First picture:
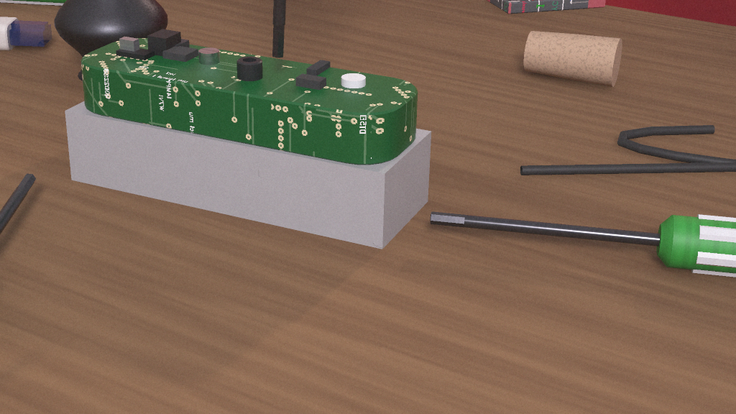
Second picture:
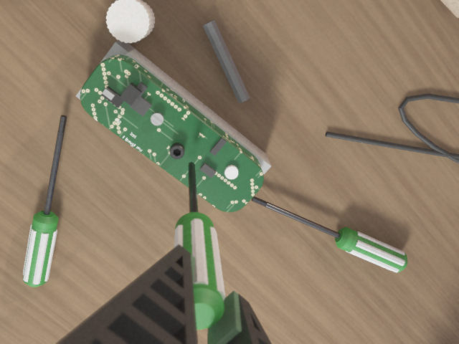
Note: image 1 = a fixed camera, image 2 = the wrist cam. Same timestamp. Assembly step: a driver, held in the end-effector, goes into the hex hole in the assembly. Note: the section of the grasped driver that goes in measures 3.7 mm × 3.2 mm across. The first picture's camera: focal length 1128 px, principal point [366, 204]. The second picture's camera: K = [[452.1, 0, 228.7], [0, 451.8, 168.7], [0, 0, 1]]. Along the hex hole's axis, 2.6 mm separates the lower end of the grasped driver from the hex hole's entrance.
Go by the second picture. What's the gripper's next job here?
Swing the driver's rear end 2 degrees left, pivoting on its tip. Twist it 5 degrees counterclockwise, as seen from its rear end. Move the driver 8.2 mm left and 5.0 mm toward the camera. Then guide it straight in.
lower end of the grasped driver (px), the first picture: [277, 56]
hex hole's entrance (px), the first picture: [249, 59]
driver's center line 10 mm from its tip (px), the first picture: [279, 23]
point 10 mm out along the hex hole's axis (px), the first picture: [248, 27]
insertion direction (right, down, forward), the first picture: [-0.02, 0.91, 0.42]
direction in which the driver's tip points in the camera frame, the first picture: [-0.07, 0.89, 0.44]
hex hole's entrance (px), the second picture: [177, 152]
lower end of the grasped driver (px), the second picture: [191, 164]
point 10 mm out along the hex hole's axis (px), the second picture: [176, 158]
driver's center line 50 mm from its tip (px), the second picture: [193, 207]
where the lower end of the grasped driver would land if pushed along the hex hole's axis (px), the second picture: [191, 163]
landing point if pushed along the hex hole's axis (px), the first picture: [277, 64]
